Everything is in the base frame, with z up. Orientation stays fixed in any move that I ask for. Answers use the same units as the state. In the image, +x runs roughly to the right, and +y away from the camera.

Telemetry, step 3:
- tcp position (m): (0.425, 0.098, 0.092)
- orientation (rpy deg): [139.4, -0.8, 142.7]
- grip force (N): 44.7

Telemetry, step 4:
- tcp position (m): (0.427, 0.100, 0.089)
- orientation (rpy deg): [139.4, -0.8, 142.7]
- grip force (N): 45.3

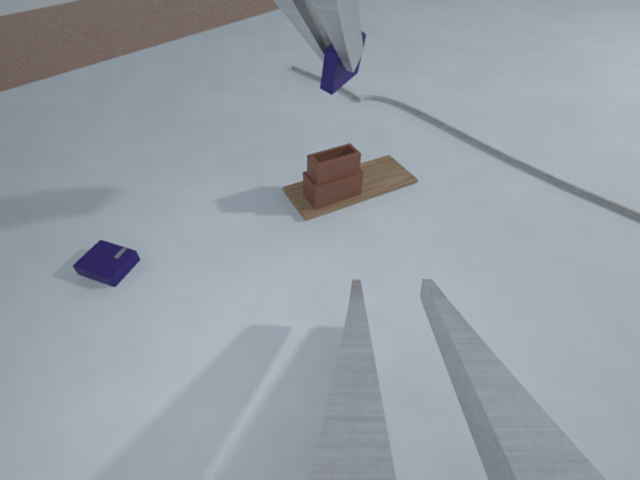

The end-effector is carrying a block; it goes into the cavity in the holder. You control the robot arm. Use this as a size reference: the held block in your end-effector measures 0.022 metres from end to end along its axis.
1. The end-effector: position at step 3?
(0.425, 0.098, 0.092)
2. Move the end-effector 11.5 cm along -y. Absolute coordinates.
(0.427, -0.015, 0.089)
